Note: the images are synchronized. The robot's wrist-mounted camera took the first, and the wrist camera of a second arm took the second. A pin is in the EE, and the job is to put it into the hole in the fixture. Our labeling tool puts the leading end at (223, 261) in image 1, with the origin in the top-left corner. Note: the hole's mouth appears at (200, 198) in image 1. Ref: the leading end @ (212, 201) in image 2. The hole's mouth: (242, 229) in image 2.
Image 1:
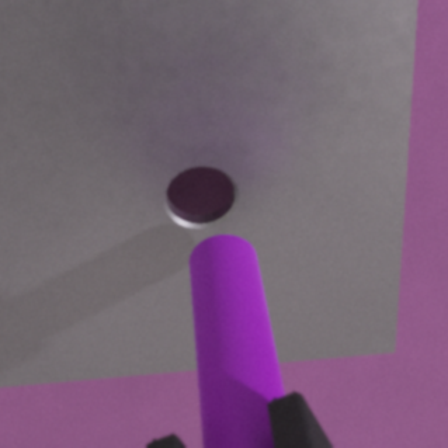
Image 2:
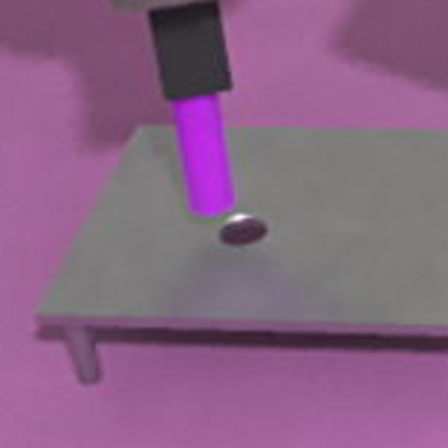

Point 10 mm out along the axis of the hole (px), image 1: (206, 243)
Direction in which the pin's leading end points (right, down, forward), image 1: [-0.01, -0.48, 0.88]
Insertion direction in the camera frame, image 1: [-0.01, -0.48, 0.88]
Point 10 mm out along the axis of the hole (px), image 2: (236, 190)
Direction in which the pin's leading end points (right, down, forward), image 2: [0.04, 0.84, 0.54]
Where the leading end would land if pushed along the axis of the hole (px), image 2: (218, 235)
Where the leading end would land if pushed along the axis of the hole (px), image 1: (217, 222)
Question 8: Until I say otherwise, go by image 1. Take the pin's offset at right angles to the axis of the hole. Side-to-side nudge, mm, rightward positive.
-1.9 mm
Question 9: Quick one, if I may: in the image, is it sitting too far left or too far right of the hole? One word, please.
right
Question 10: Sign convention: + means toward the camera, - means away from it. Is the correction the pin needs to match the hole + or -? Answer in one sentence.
The correction is +.
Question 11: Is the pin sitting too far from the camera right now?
Yes
